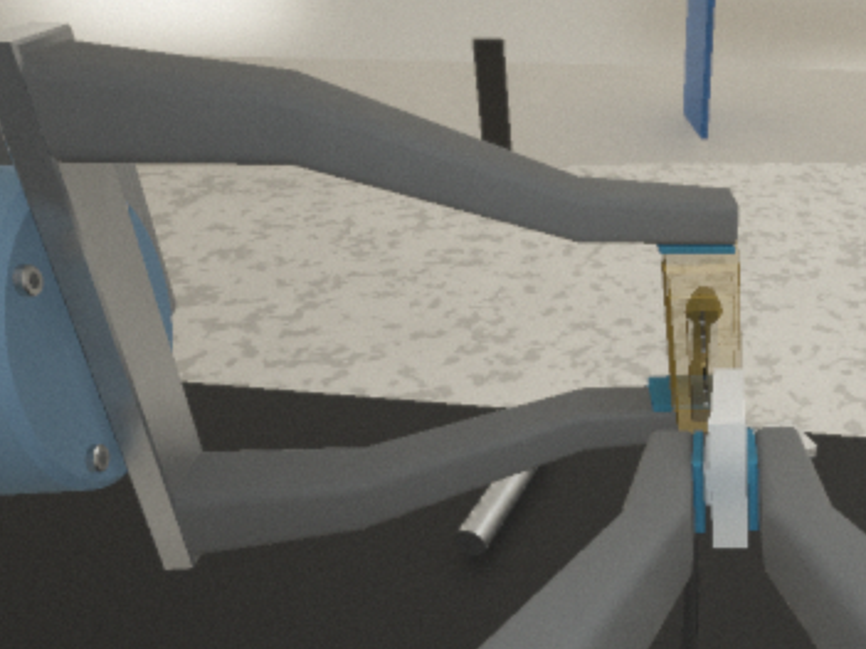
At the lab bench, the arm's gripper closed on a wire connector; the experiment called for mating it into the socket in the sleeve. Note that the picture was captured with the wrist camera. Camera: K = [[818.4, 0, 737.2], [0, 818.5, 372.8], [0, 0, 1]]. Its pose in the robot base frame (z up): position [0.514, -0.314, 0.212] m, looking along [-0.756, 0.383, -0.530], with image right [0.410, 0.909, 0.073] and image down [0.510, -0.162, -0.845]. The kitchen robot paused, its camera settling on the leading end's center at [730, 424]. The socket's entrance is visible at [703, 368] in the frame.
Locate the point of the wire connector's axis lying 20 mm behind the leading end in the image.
[729, 486]

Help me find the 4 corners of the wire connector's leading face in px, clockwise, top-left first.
[713, 368], [743, 368], [745, 476], [717, 476]

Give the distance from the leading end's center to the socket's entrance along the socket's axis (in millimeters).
4.2 mm

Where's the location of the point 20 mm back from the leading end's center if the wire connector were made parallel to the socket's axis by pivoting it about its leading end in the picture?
[733, 492]

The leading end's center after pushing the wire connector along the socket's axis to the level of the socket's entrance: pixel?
[729, 411]

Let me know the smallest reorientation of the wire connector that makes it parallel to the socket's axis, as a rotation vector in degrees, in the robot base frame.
[1, 3, 2]

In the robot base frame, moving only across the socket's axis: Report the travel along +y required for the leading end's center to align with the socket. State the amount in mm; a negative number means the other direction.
-5.1

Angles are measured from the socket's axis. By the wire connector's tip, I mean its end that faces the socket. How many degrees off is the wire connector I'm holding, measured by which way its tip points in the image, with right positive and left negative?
2°

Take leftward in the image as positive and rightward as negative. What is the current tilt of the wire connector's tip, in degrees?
-2°

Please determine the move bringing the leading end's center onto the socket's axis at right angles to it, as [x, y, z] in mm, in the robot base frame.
[-2.2, -5.1, 9.5]

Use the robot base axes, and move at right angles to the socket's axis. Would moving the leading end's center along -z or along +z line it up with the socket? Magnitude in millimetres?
+z, 9.5 mm

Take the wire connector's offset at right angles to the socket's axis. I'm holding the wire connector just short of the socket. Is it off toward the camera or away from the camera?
It's off away from the camera.

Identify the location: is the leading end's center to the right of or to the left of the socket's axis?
right

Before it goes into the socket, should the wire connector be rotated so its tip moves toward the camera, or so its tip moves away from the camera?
It should be rotated so its tip moves toward the camera.

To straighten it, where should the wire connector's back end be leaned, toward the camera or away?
It should be leaned away from the camera.
